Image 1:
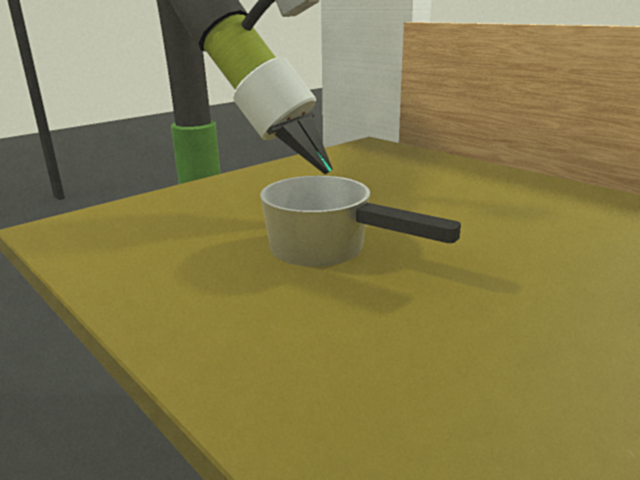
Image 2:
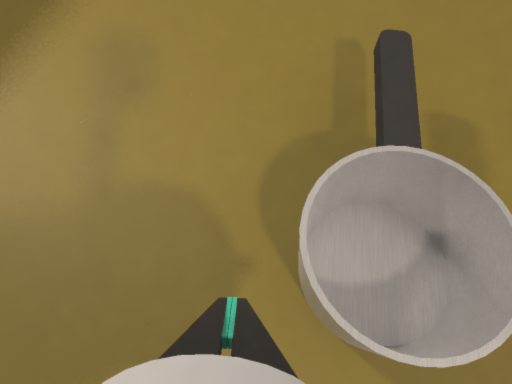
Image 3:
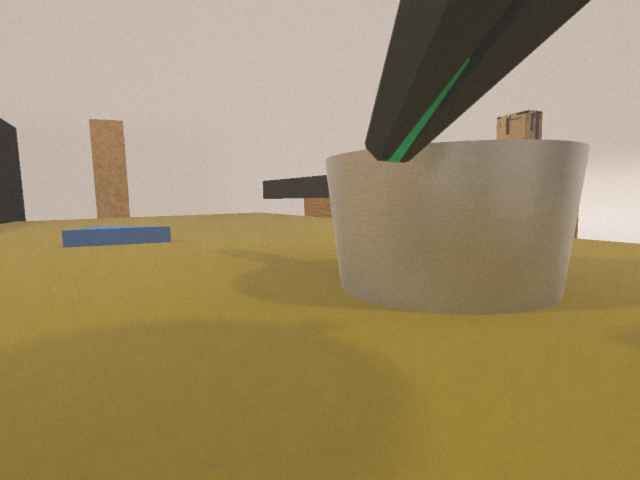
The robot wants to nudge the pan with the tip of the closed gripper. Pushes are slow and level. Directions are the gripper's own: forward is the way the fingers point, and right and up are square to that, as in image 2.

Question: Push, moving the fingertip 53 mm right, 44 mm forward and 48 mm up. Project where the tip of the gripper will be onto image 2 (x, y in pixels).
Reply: (332, 186)

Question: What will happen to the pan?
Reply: It slides, and turns clockwise by about 25° (seen from above).
